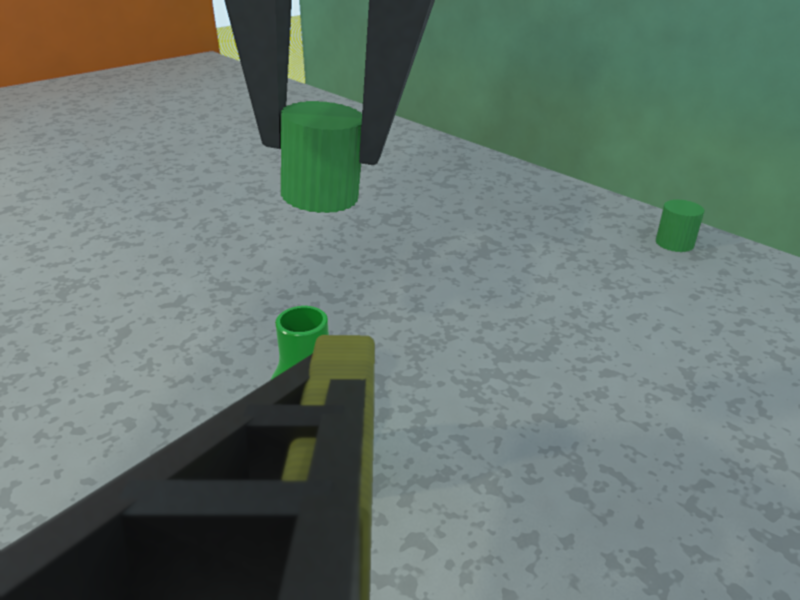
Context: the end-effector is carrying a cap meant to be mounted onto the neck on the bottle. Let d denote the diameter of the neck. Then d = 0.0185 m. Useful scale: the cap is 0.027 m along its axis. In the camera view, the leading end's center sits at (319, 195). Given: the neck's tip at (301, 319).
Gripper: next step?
Tilt the cap's upper end 6° left, pivoting on its leading end. Move the cap 10 mm left and 6 mm toward the camera. Then guide it straight on.
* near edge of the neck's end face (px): (302, 334)
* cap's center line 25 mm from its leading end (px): (323, 120)
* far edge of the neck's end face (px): (300, 305)
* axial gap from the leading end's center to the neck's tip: 45 mm
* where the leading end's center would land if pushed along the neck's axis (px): (327, 308)
